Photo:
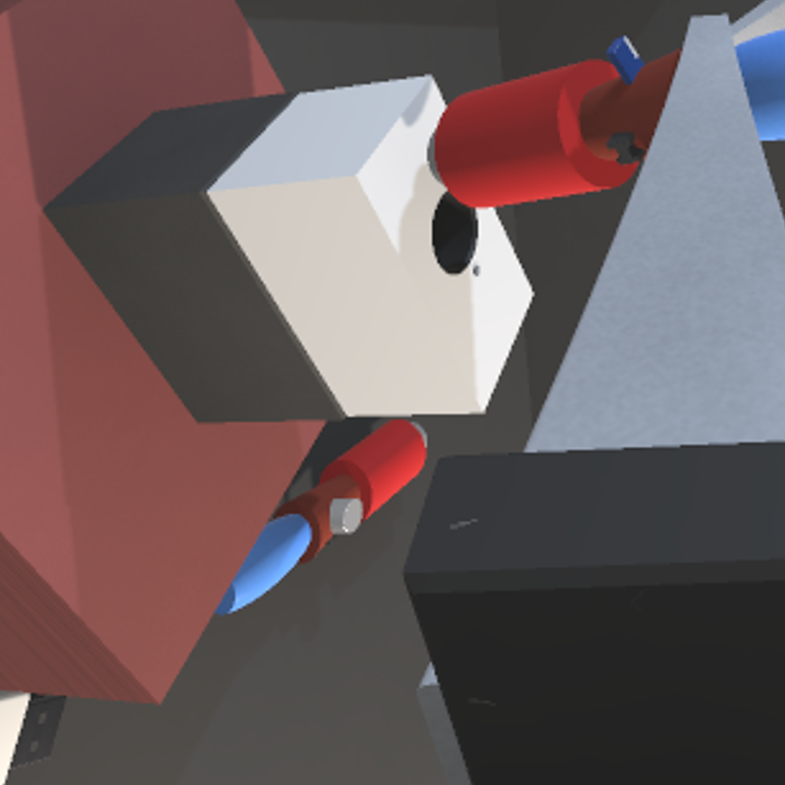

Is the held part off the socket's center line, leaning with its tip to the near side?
No
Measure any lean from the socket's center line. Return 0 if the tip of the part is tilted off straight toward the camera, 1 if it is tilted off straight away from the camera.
1
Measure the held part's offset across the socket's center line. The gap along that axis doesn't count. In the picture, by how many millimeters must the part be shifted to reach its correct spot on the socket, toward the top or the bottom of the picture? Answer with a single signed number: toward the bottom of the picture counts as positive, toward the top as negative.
+15.2 mm
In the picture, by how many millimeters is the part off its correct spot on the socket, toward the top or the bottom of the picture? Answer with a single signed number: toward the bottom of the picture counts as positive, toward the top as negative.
-15.2 mm
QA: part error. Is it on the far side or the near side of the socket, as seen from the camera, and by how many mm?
Near side, 9.5 mm
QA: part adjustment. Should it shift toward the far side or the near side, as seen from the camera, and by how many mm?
Far side, 9.5 mm
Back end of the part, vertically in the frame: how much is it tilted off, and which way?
3°, up
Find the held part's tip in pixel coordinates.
(454, 154)
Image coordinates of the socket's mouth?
(455, 230)
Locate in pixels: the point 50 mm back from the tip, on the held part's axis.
(642, 114)
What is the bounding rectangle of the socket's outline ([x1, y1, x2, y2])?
[433, 191, 476, 270]
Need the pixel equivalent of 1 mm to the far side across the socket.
2.7
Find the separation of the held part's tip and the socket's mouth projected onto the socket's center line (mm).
6.1 mm
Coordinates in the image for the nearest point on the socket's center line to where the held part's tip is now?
(481, 228)
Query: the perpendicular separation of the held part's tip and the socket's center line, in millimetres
17.9 mm
